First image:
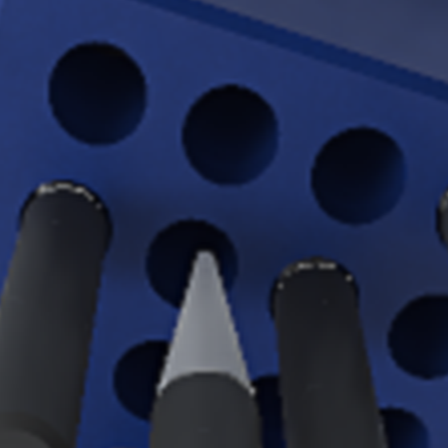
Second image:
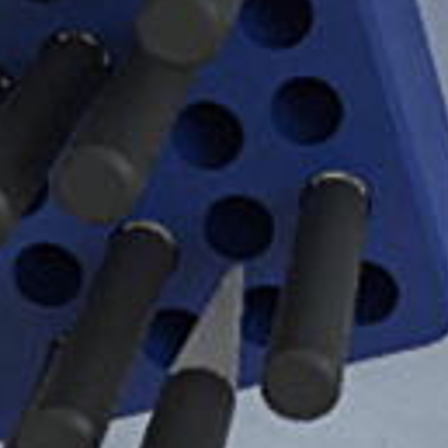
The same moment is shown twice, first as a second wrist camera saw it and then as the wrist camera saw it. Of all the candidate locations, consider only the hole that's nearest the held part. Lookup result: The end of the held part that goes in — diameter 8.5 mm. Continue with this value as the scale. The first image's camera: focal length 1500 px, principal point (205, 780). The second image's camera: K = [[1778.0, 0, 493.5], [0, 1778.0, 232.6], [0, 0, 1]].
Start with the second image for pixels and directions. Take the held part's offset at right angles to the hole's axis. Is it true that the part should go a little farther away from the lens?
No

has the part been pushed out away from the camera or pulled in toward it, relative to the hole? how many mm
pushed out away from the camera, 3.0 mm

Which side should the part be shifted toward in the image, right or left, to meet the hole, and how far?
Left, 1.4 mm
